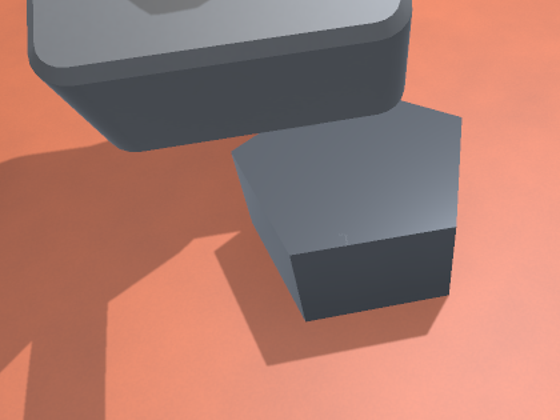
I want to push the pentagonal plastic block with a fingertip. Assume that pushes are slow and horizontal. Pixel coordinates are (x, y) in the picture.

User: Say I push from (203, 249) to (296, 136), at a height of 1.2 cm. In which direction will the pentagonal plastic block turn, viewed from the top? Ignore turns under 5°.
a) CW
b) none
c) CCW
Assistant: a

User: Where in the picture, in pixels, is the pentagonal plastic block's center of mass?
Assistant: (358, 198)

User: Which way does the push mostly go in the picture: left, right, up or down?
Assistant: up
